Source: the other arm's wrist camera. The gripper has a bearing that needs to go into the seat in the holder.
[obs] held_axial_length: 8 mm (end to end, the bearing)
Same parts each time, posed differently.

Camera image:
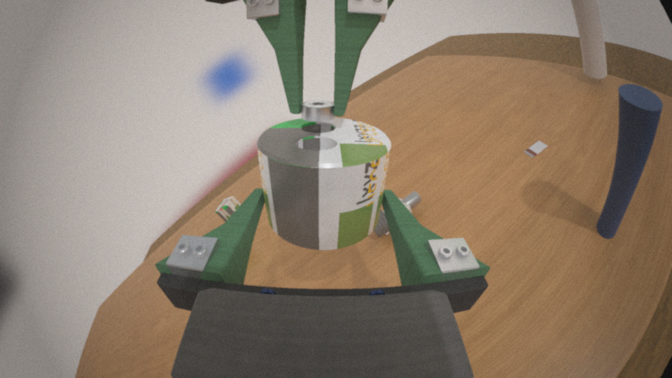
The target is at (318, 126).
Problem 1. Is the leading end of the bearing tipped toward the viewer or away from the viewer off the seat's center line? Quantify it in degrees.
0°
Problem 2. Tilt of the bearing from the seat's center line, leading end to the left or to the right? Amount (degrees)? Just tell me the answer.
0°
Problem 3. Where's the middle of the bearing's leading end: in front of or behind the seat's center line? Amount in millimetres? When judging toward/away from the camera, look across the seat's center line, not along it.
0 mm
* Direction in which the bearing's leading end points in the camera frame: [-0.02, 0.84, 0.55]

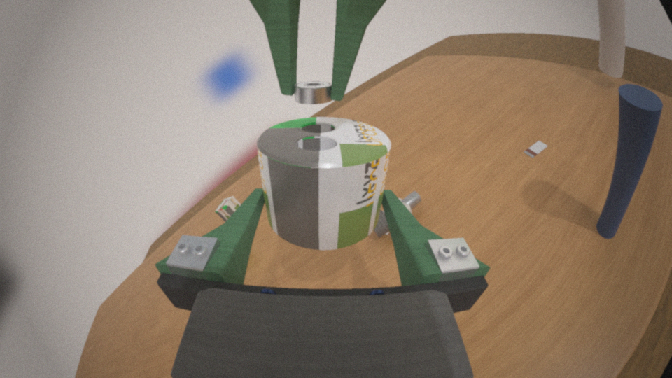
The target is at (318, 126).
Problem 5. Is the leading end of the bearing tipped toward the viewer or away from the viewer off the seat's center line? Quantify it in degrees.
3° away
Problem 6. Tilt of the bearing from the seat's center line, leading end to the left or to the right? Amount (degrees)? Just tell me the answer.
1° right
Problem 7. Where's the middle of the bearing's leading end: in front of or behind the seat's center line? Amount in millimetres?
12 mm in front
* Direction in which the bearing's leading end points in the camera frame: [0.00, 0.81, 0.59]

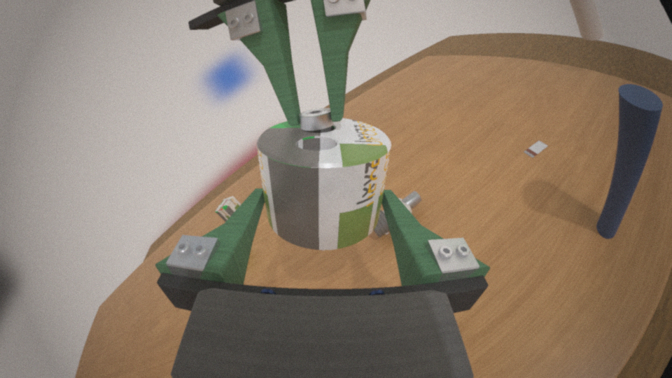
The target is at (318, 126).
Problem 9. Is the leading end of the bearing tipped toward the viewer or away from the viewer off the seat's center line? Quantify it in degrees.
2° toward
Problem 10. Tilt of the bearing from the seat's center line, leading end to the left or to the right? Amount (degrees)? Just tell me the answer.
9° right
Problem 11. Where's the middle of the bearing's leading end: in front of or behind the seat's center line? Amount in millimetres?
2 mm in front
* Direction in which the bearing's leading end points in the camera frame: [0.14, 0.84, 0.52]

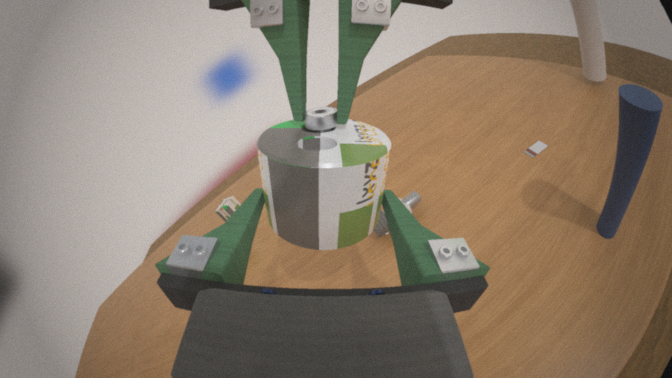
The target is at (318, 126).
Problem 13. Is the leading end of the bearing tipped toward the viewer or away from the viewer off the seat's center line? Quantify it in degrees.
3° away
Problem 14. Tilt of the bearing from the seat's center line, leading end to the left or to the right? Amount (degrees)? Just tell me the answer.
7° right
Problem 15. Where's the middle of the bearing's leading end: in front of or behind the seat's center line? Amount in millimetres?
1 mm behind
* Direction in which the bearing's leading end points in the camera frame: [0.09, 0.81, 0.58]

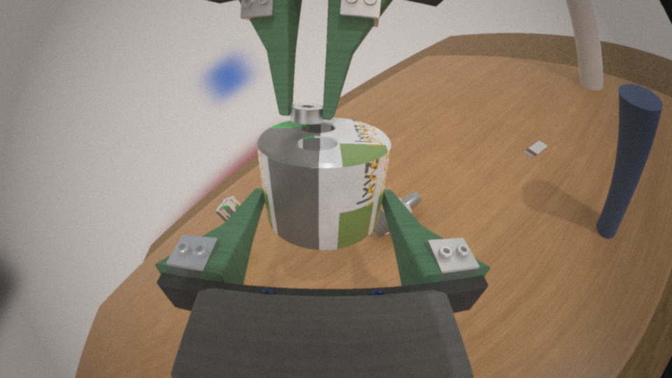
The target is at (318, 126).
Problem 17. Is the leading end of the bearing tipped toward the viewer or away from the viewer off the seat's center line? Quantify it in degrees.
2° toward
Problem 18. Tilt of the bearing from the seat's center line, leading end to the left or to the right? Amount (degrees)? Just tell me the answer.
3° left
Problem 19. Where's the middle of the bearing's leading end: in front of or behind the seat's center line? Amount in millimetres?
1 mm in front
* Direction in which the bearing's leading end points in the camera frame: [-0.07, 0.85, 0.52]

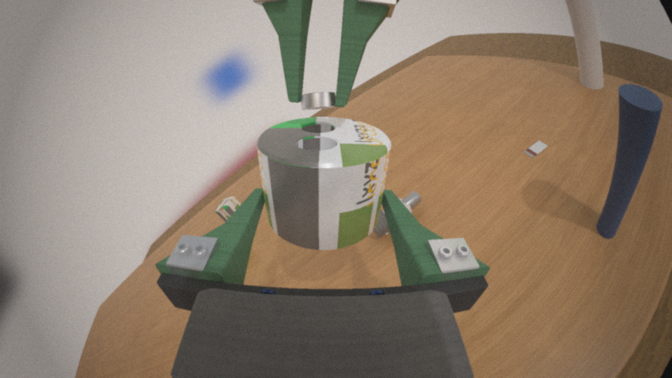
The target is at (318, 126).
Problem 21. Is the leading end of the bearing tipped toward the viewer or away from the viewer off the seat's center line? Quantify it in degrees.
17° toward
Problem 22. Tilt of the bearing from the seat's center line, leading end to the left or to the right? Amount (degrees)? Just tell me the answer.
6° right
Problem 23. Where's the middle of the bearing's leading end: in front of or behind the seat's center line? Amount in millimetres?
3 mm in front
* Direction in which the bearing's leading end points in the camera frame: [0.09, 0.95, 0.29]

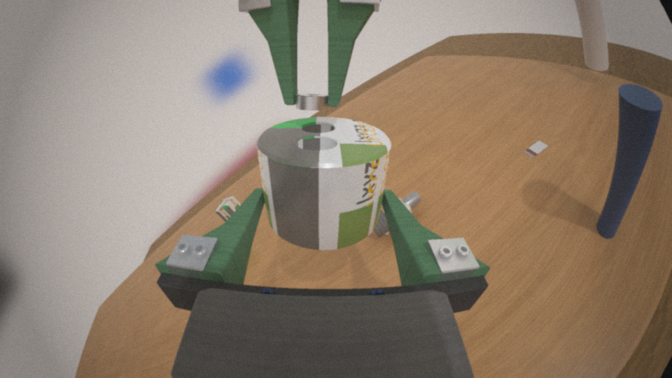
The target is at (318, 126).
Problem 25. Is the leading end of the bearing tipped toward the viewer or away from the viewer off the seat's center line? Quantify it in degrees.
6° toward
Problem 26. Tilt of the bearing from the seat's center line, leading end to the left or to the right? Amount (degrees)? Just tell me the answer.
2° left
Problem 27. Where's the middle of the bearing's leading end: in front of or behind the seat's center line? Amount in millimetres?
1 mm behind
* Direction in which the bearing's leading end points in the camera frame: [-0.05, 0.89, 0.46]
